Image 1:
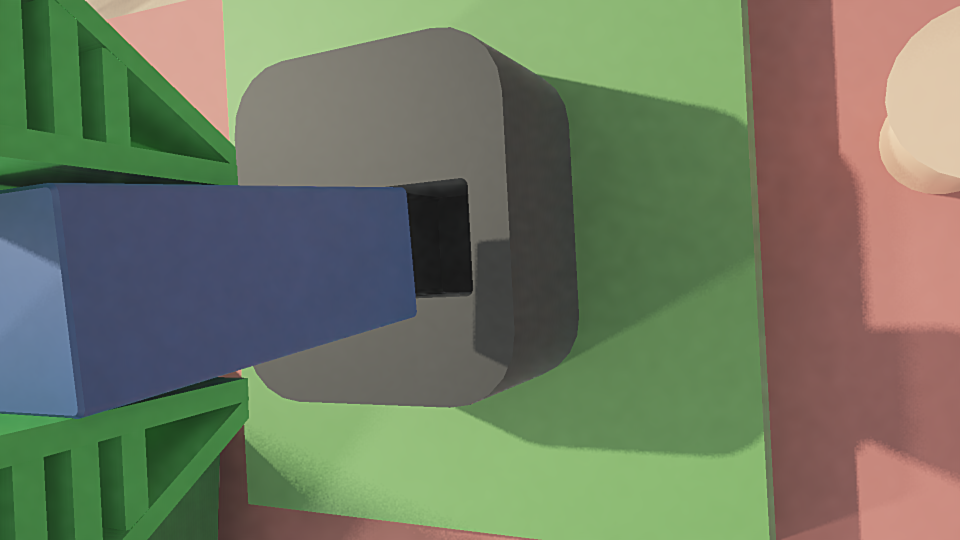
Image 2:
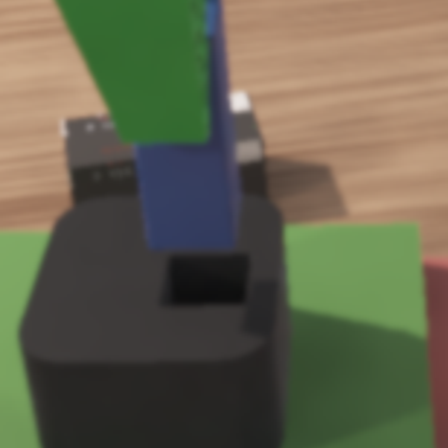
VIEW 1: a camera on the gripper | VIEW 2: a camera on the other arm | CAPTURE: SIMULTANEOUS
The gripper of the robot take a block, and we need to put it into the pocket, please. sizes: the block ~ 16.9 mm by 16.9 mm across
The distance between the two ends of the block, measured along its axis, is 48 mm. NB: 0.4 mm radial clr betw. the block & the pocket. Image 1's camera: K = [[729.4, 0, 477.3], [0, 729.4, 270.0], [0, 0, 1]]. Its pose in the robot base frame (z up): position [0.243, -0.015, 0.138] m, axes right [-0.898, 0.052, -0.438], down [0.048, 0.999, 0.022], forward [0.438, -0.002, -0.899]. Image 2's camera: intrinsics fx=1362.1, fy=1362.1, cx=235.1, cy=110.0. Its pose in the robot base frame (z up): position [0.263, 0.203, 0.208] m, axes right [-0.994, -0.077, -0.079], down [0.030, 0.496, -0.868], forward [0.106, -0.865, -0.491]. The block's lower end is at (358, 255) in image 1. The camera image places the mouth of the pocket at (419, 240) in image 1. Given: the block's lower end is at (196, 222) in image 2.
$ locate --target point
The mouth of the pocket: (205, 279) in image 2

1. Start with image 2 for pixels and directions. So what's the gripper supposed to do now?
Swing the block's rear end 4° away from the camera, pivoting on its tip. Shift the block 1 mm right and 2 mm away from the camera. Then guide it straight in.
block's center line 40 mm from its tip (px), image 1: (87, 292)
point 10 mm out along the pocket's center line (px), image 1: (382, 239)
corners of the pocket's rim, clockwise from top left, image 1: (368, 188), (467, 177), (473, 296), (374, 299)
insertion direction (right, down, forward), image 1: [0.44, -0.02, 0.90]
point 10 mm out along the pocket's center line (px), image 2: (201, 239)
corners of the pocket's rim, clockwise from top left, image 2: (168, 255), (251, 253), (245, 305), (157, 306)
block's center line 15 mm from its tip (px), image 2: (188, 161)
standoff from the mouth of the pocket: 16 mm
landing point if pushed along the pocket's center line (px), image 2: (203, 286)
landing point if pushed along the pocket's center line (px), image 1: (418, 255)

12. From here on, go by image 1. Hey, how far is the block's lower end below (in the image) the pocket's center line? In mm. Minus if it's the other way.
2

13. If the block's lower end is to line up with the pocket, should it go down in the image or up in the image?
up

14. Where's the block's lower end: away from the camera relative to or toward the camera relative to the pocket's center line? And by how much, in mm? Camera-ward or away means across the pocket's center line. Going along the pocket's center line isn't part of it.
0 mm
